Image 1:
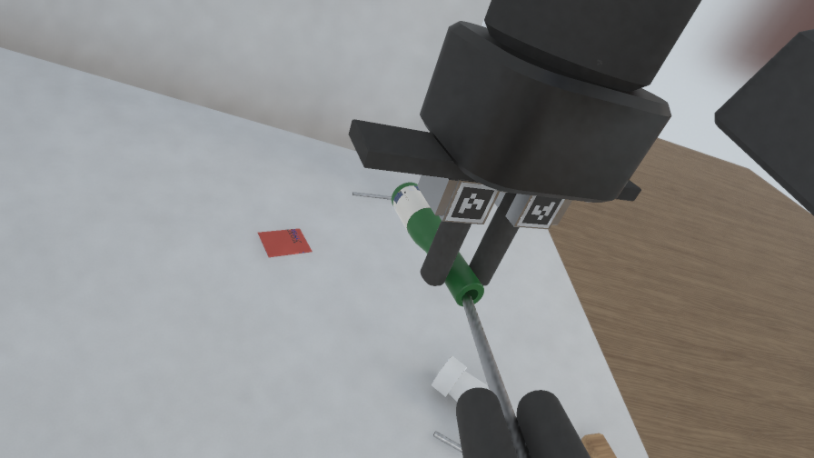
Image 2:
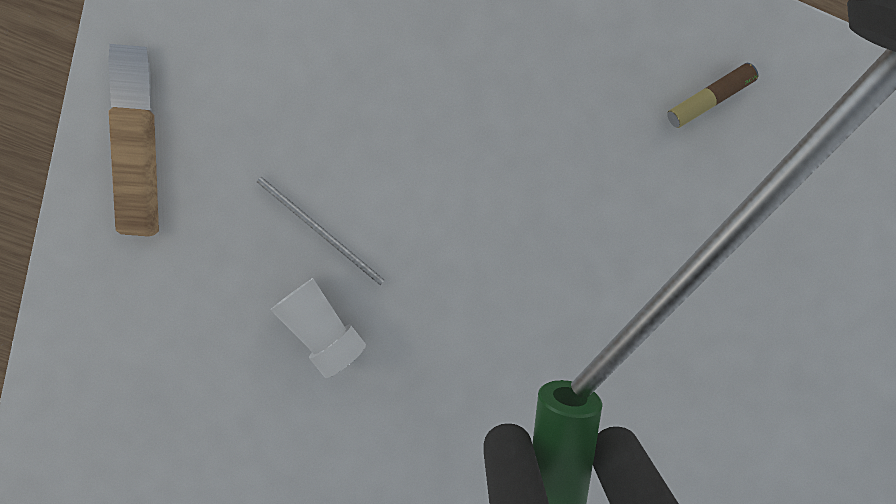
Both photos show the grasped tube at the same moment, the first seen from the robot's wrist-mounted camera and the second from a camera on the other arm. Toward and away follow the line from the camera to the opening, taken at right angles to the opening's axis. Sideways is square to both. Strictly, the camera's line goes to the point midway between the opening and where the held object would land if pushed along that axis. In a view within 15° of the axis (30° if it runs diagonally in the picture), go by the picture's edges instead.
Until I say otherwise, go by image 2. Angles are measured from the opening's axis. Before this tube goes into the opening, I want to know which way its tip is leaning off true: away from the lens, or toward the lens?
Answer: Away from the lens
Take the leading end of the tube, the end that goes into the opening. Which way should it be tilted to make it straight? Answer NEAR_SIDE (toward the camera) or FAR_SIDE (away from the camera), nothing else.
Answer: NEAR_SIDE
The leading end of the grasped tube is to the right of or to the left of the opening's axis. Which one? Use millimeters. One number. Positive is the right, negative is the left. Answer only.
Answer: 1.7
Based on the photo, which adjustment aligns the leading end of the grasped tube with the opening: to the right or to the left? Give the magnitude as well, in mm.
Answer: 1.7 mm left
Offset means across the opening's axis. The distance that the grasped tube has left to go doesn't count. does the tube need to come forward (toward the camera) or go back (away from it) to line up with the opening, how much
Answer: forward, 1.4 mm
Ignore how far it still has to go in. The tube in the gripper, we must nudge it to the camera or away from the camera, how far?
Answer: To the camera, 1.4 mm.
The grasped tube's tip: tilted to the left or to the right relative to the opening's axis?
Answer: left
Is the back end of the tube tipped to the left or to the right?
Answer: right
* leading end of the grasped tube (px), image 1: (466, 299)
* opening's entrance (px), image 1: (470, 295)
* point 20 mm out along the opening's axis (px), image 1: (494, 333)
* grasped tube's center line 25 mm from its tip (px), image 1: (476, 328)
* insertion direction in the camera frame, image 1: [-0.32, -0.55, 0.77]
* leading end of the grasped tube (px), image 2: (579, 389)
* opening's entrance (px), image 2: (570, 396)
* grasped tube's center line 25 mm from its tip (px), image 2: (664, 302)
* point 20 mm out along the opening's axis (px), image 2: (583, 302)
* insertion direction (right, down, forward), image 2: [-0.04, 0.96, 0.29]
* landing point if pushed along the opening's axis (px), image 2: (579, 394)
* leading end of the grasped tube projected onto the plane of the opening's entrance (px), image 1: (465, 297)
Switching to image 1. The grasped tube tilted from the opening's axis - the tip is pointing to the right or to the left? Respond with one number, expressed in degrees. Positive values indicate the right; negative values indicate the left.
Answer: 5
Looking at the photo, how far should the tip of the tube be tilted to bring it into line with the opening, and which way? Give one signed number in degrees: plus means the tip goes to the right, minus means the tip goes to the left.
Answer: -5°
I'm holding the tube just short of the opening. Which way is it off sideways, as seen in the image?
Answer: Left.
